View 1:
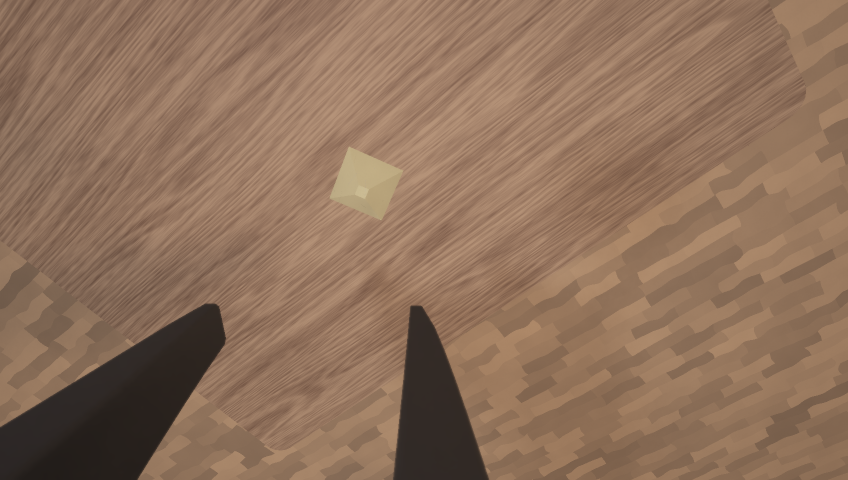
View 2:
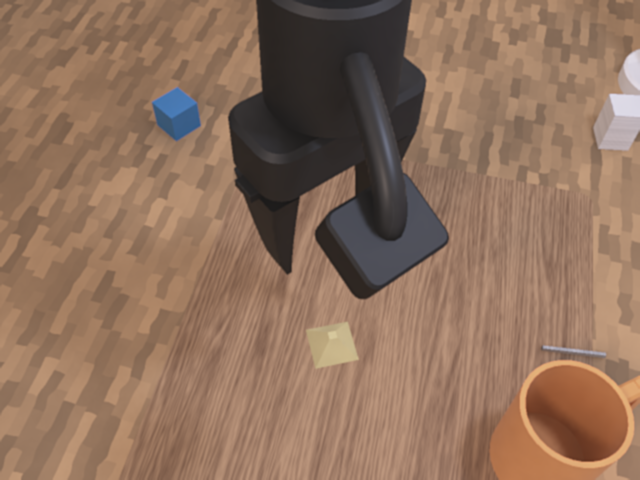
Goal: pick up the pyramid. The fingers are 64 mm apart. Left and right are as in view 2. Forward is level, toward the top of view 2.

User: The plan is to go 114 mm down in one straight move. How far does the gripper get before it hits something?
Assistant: All the way
